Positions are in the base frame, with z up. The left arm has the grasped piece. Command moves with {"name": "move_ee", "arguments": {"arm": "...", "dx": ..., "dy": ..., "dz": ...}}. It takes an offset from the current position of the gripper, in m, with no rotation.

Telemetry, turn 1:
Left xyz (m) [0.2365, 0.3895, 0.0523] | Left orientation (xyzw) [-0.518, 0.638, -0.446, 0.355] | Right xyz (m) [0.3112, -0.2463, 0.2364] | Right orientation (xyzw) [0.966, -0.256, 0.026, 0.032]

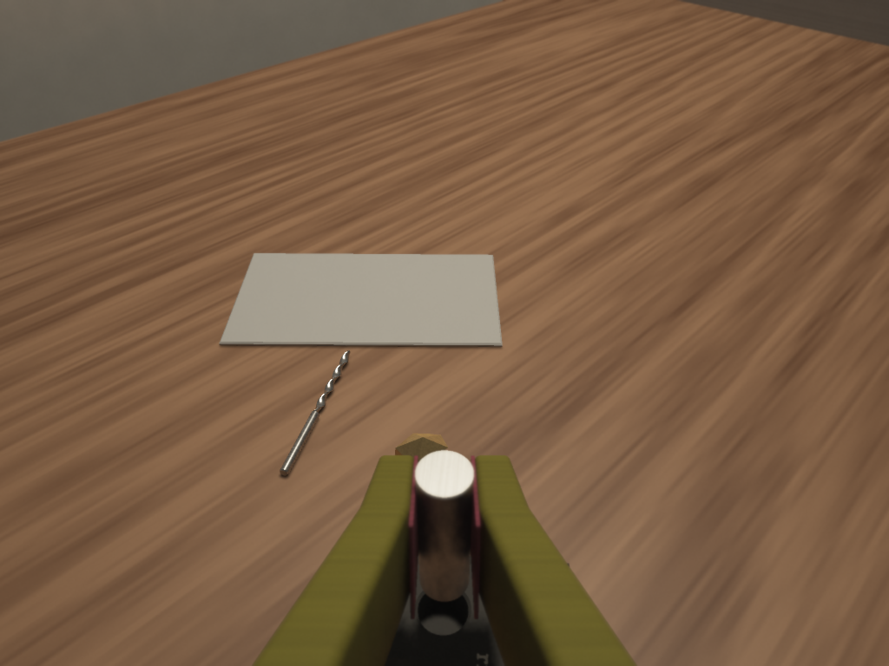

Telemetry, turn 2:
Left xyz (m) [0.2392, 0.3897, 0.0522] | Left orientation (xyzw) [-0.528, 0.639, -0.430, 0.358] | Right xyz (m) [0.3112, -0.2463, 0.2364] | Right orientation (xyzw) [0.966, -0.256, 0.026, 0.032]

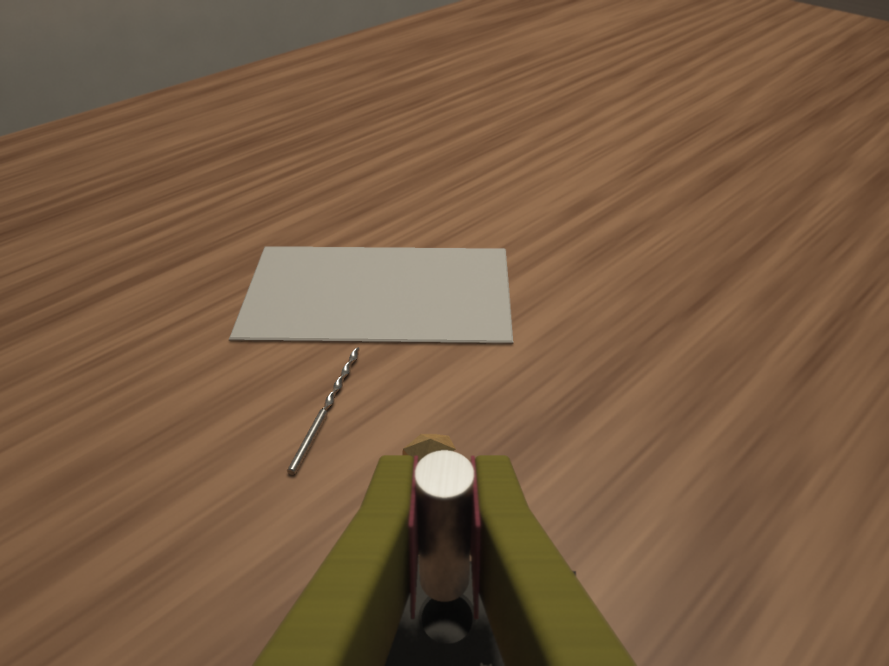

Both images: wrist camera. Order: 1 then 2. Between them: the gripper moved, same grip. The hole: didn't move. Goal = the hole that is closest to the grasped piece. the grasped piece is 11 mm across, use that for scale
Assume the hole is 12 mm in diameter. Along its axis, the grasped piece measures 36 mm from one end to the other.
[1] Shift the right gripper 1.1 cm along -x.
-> {"name": "move_ee", "arguments": {"arm": "right", "dx": -0.0110, "dy": 0.0000, "dz": 0.0000}}

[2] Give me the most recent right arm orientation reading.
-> [0.966, -0.256, 0.026, 0.032]
